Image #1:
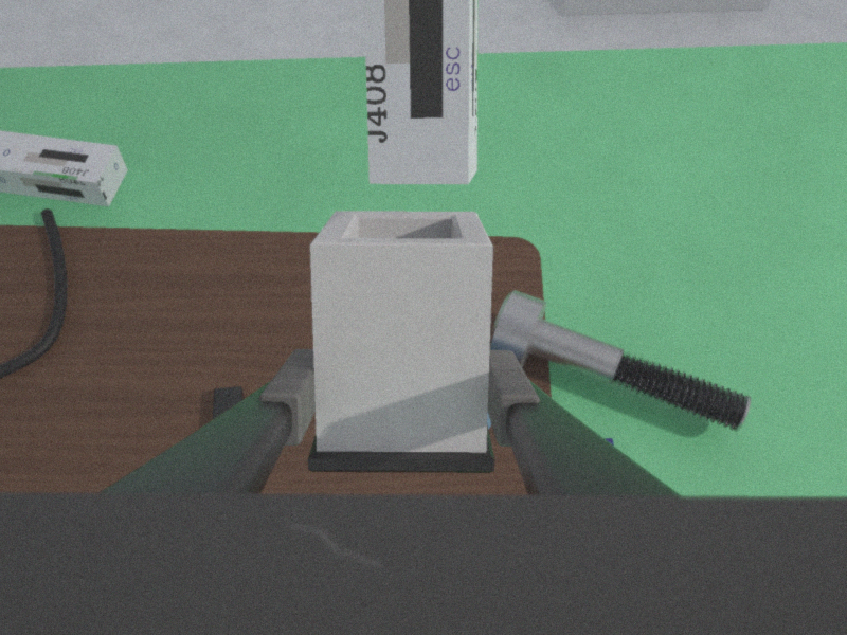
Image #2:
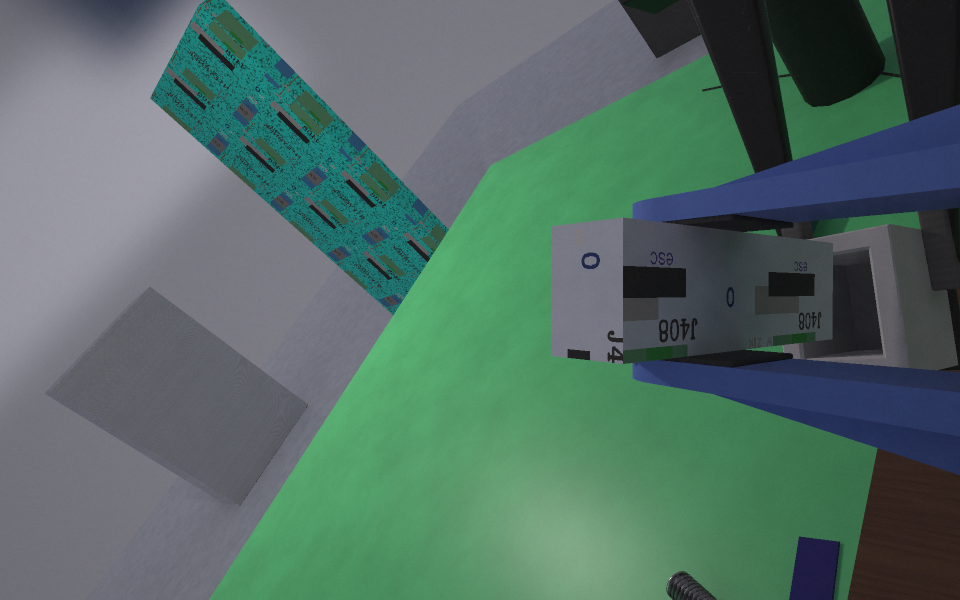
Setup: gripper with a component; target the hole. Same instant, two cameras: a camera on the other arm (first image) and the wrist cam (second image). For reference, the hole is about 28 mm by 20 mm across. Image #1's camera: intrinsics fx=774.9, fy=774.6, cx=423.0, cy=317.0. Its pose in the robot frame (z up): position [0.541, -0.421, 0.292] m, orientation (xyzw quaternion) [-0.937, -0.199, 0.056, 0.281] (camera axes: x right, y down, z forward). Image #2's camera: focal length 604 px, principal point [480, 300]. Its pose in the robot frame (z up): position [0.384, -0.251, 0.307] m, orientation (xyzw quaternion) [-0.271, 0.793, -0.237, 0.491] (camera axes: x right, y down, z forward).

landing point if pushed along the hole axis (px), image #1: [426, 229]
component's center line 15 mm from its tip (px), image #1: [426, 93]
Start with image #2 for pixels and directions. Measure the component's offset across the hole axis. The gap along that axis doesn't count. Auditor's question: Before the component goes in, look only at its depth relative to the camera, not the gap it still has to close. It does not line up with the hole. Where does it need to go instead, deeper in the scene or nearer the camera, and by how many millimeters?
Nearer the camera, 4.9 mm
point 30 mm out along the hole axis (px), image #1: [404, 64]
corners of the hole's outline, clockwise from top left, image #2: [791, 262], [867, 249], [882, 355], [803, 358]
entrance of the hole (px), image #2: [834, 306]
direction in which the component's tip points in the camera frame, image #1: [0.01, 0.96, 0.27]
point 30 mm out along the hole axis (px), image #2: [781, 308]
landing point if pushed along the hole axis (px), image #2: [815, 291]
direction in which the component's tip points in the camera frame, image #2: [0.78, -0.01, 0.63]
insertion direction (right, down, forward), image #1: [-0.01, 0.96, 0.27]
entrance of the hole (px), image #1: [403, 225]
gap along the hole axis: 9.9 mm
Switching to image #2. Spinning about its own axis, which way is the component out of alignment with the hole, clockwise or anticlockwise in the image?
It's out clockwise.
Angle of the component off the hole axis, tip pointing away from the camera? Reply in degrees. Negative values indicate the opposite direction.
1.0
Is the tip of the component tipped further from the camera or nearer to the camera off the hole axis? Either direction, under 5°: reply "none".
none
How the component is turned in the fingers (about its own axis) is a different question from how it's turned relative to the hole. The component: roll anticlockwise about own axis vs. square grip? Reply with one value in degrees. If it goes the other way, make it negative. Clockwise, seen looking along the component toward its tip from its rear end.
0.0
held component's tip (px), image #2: [798, 291]
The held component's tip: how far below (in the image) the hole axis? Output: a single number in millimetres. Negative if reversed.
-4.3
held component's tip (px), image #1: [427, 176]
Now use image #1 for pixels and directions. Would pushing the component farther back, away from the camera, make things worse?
No
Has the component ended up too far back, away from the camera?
No
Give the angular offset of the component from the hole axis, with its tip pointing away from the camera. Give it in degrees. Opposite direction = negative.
0.0
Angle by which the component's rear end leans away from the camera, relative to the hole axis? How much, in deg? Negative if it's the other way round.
0.0
